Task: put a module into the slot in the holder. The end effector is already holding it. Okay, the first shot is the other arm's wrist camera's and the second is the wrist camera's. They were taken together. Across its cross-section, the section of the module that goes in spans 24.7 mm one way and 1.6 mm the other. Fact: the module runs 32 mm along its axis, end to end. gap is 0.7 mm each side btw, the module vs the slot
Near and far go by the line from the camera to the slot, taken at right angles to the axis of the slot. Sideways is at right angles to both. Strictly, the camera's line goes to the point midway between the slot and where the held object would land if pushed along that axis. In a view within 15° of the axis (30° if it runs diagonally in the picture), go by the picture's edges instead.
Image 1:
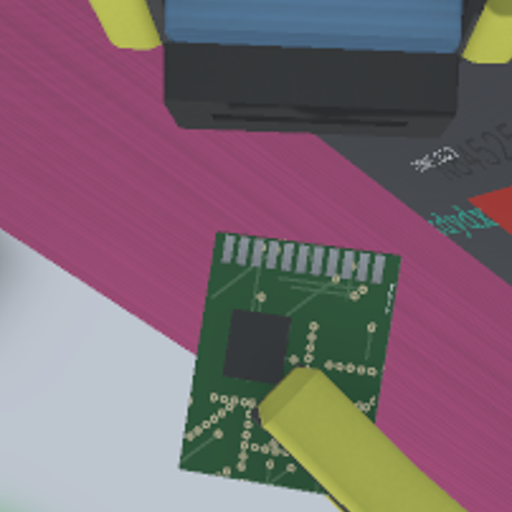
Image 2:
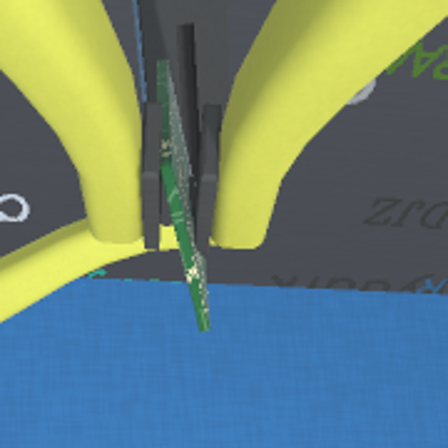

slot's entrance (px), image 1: (309, 120)
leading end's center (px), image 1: (308, 243)
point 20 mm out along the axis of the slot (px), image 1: (304, 271)
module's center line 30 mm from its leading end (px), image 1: (272, 469)
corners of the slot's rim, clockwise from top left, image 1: (211, 113), (408, 121), (405, 127), (213, 119)
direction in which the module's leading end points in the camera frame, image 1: [0.16, -0.99, 0.00]
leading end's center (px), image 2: (180, 145)
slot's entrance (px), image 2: (190, 113)
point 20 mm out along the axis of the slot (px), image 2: (205, 151)
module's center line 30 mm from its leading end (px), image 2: (186, 248)
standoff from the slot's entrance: 17 mm
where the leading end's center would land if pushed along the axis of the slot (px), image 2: (169, 114)
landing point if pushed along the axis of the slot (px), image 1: (312, 113)
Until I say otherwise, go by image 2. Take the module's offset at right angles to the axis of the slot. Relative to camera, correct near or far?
Far
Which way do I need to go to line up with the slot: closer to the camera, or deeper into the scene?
Deeper into the scene.
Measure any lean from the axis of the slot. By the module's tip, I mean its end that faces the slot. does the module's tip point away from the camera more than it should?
no
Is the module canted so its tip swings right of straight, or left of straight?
Right
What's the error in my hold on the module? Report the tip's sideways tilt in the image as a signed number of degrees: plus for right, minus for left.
7°
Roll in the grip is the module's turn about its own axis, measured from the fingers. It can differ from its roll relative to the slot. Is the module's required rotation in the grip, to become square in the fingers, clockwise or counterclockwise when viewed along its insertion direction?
Clockwise
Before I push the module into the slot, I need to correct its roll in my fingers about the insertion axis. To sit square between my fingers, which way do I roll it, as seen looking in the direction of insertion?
Clockwise
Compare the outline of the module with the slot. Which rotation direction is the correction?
Clockwise
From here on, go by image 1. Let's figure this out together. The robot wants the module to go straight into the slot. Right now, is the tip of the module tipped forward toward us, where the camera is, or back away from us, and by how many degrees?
Back away from us, 5 degrees.
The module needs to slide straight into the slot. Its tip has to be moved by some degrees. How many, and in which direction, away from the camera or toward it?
5 degrees, toward the camera.
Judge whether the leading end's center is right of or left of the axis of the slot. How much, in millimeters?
0 mm
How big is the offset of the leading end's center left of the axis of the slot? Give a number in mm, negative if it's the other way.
0
